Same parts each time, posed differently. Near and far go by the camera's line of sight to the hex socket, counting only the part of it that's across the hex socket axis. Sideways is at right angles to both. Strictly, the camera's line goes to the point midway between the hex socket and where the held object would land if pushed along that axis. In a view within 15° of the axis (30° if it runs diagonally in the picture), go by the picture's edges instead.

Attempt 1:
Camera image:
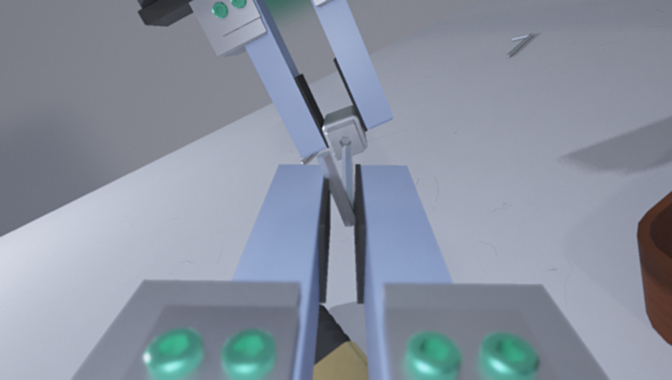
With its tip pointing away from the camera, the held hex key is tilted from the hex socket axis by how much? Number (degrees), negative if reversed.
0
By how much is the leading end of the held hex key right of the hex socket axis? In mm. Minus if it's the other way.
1
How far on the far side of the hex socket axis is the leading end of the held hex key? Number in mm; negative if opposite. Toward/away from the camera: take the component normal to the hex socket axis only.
-1
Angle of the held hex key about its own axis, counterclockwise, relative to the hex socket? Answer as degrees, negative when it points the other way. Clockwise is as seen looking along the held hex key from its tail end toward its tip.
-1
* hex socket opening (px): (345, 142)
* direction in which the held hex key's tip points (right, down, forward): [0.01, -0.42, 0.91]

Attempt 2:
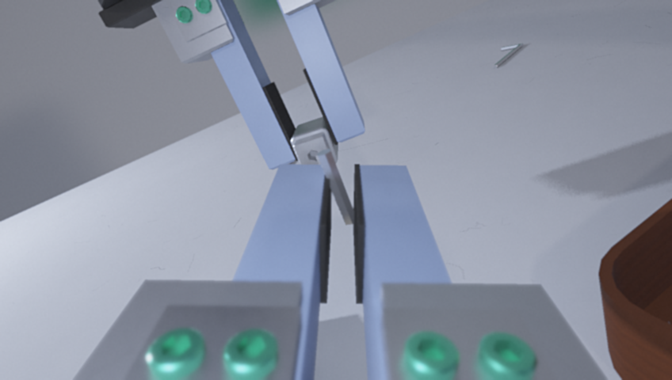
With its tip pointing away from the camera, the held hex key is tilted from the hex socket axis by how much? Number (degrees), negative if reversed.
6
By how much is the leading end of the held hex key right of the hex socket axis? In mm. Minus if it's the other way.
3
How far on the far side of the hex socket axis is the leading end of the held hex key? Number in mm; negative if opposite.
-2
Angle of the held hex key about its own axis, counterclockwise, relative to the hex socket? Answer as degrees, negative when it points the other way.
1
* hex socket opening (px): (313, 156)
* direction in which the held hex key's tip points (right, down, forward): [-0.18, -0.35, 0.92]

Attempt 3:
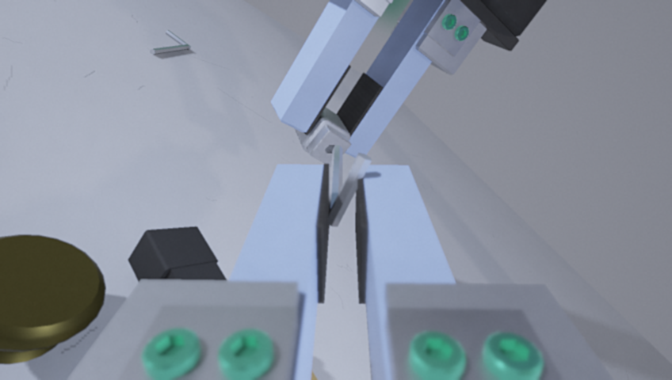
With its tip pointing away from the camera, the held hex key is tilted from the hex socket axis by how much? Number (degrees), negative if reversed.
19
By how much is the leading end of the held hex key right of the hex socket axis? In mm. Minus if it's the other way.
2
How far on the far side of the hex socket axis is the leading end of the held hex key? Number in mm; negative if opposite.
-5
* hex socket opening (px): (330, 149)
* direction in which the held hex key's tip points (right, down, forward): [0.01, -0.42, 0.91]

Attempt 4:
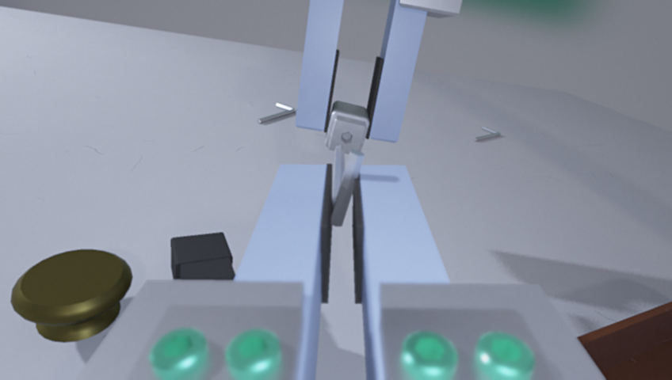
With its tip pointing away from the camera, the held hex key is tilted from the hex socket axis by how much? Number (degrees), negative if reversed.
1
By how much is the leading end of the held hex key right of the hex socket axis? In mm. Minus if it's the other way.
-3
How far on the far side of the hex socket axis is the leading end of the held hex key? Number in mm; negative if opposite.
2
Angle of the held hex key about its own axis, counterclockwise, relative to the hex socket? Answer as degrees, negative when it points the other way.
-2
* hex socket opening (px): (346, 138)
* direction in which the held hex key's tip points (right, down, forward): [0.01, -0.42, 0.91]

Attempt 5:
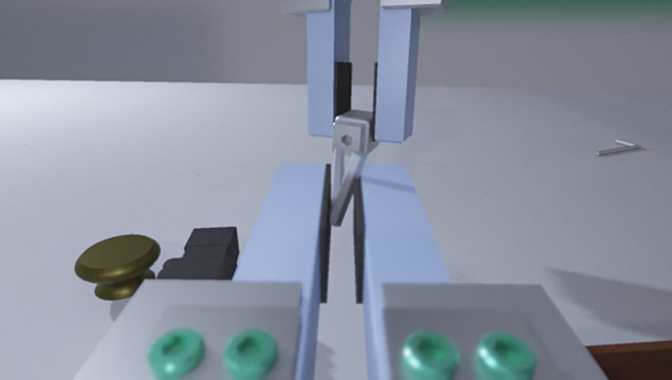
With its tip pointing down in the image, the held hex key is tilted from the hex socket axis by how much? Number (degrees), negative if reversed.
-3
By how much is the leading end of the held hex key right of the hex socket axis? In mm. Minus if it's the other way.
3
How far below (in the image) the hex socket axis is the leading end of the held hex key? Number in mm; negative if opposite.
0
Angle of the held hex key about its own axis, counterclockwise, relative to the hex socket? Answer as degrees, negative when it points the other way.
-15
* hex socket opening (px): (346, 140)
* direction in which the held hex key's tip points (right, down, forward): [0.01, -0.42, 0.91]

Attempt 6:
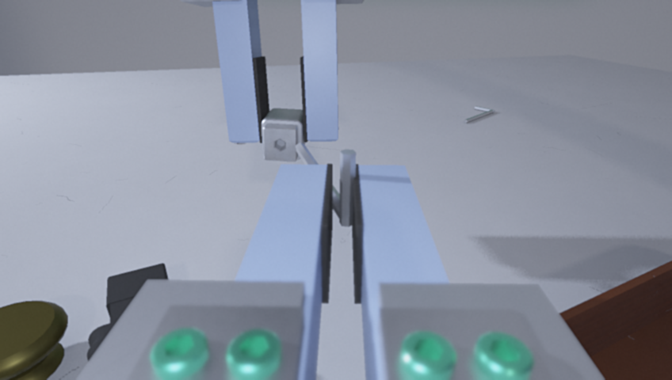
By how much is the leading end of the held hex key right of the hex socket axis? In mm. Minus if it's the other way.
7
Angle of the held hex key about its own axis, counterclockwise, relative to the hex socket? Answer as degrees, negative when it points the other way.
3
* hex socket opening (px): (279, 145)
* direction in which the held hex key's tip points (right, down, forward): [-0.32, -0.43, 0.84]

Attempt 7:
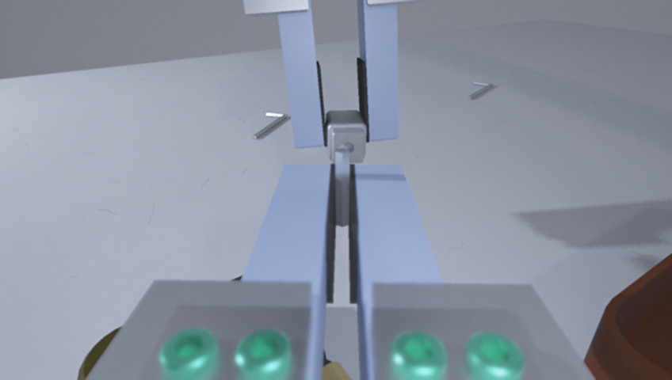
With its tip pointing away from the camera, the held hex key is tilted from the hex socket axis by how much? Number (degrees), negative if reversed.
5
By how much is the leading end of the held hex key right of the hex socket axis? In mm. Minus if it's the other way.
-2
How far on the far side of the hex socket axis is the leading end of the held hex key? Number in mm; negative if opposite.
-3
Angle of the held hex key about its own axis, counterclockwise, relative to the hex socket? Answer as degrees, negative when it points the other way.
0
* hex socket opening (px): (348, 148)
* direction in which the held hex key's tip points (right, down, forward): [0.01, -0.42, 0.91]

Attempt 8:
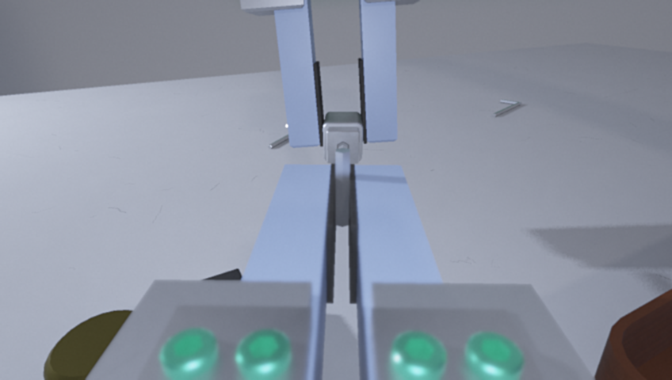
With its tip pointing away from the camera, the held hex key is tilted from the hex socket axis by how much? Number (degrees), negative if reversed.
0
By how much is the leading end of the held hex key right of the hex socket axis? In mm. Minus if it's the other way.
0
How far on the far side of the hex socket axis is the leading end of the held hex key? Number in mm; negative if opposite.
0
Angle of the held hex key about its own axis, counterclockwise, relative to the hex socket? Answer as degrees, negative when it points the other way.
0
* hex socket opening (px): (342, 147)
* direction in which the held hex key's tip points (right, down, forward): [0.01, -0.42, 0.91]
